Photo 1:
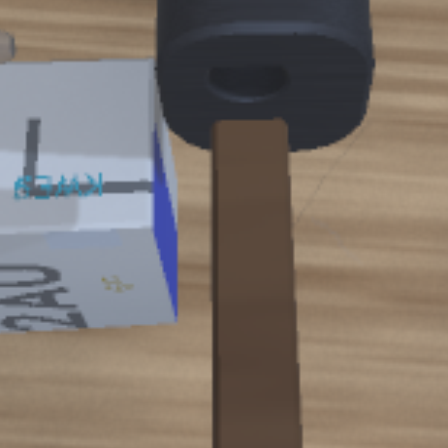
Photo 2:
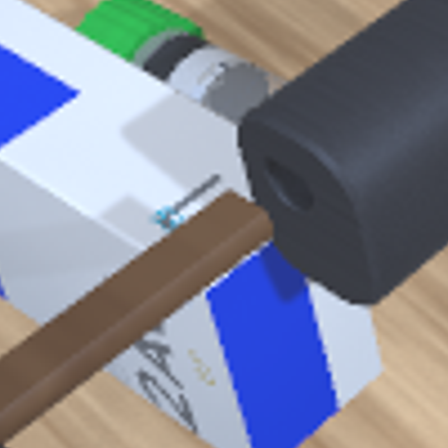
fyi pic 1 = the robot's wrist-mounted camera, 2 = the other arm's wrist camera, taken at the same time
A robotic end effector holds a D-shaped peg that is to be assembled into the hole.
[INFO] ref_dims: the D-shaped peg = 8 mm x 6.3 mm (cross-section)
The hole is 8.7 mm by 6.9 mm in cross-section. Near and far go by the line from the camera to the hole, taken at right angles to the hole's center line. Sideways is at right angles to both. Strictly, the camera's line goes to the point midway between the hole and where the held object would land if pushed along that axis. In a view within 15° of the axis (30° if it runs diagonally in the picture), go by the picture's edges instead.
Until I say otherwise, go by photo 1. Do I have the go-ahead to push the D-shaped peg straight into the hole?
Yes. It's lined up and straight, so guide it straight in.
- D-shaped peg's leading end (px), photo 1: (249, 130)
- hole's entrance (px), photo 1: (248, 80)
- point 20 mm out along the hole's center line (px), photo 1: (252, 258)
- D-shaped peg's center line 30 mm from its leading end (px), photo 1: (257, 427)
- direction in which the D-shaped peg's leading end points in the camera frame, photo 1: [-0.07, -0.87, 0.49]
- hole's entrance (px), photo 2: (288, 183)
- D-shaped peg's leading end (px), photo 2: (250, 212)
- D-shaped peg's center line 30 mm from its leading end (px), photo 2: (40, 371)
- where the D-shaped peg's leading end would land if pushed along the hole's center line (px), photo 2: (288, 183)
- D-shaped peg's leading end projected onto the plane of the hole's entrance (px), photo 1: (248, 80)
